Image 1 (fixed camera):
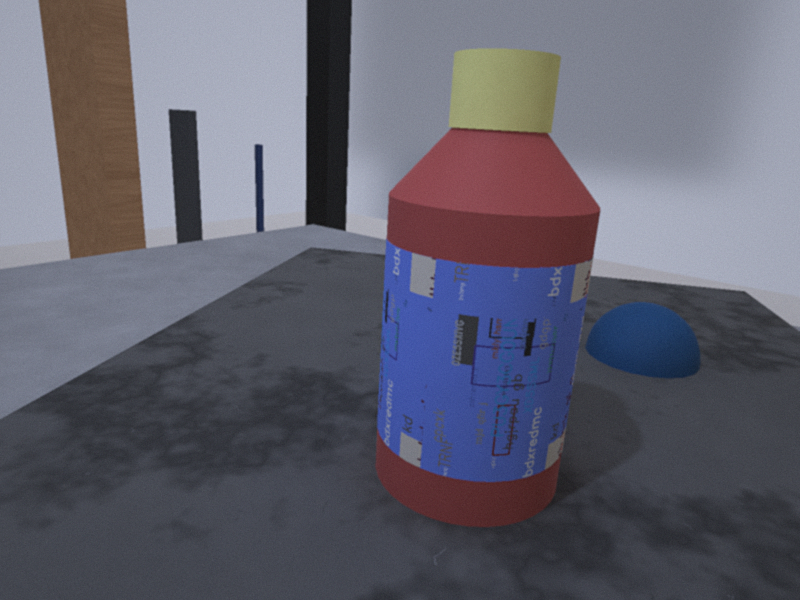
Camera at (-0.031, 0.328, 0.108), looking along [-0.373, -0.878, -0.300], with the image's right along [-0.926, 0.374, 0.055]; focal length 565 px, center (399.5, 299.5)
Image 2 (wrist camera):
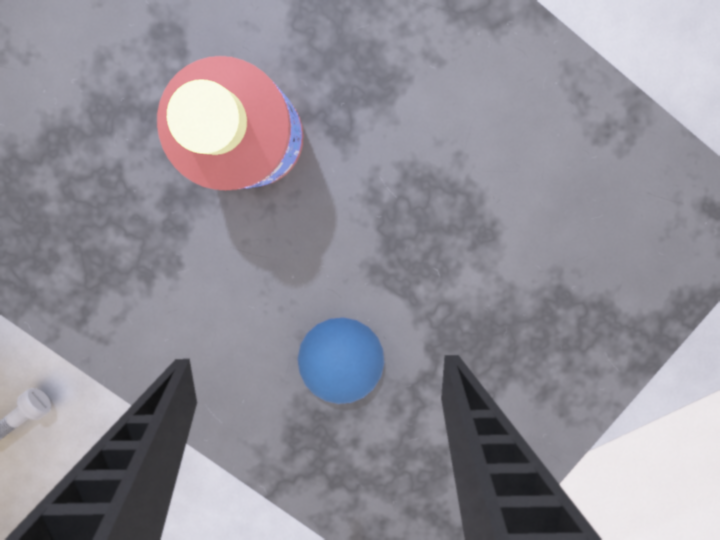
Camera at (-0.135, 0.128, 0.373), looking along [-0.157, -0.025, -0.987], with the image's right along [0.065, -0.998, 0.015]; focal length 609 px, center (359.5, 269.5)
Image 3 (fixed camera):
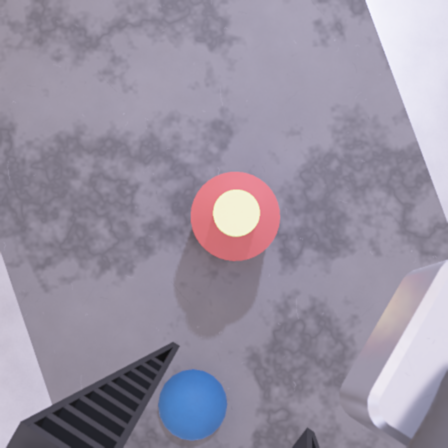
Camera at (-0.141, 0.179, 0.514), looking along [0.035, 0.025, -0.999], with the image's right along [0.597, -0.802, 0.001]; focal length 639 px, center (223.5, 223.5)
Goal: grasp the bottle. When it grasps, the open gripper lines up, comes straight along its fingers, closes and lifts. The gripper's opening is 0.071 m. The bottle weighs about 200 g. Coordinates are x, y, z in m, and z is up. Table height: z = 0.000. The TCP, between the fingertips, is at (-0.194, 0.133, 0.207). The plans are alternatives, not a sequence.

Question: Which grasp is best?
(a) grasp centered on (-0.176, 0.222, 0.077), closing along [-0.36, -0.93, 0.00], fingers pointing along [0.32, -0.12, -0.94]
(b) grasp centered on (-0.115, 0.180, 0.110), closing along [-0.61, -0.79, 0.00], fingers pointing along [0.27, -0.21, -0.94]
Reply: (b)
